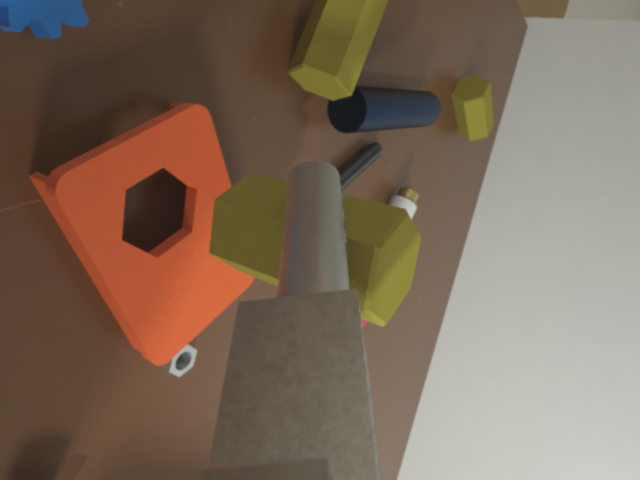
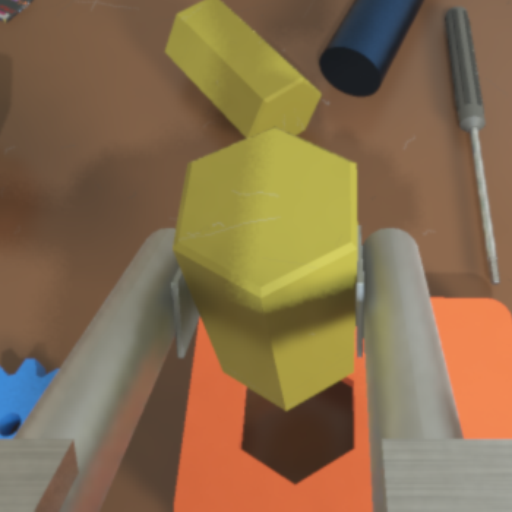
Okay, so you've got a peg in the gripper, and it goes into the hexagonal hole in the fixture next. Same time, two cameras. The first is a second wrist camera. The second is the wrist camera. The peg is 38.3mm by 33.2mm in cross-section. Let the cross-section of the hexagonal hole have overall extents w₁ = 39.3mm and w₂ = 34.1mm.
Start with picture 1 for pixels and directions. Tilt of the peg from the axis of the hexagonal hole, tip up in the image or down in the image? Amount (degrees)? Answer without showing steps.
down, 2°

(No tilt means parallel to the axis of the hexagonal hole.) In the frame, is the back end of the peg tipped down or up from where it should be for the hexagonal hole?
up

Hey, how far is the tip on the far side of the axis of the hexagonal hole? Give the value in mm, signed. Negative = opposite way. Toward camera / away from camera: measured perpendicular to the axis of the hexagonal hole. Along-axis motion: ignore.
+5.1

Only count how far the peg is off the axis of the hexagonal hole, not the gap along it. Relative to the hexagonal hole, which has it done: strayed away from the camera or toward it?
away
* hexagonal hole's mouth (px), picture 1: x=161, y=212
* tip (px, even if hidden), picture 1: x=242, y=222
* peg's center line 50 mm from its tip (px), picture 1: x=355, y=257
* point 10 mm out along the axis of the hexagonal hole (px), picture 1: x=177, y=219
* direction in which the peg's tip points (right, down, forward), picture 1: [-0.83, -0.25, 0.51]
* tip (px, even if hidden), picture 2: x=290, y=337
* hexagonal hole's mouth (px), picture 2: x=298, y=413
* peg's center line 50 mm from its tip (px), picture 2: x=274, y=241
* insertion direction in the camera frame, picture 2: [-0.03, 0.59, 0.81]
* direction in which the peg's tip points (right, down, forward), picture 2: [0.00, 0.61, 0.79]
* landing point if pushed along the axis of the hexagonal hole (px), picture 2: x=295, y=382
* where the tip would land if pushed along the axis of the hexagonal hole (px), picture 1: x=178, y=198
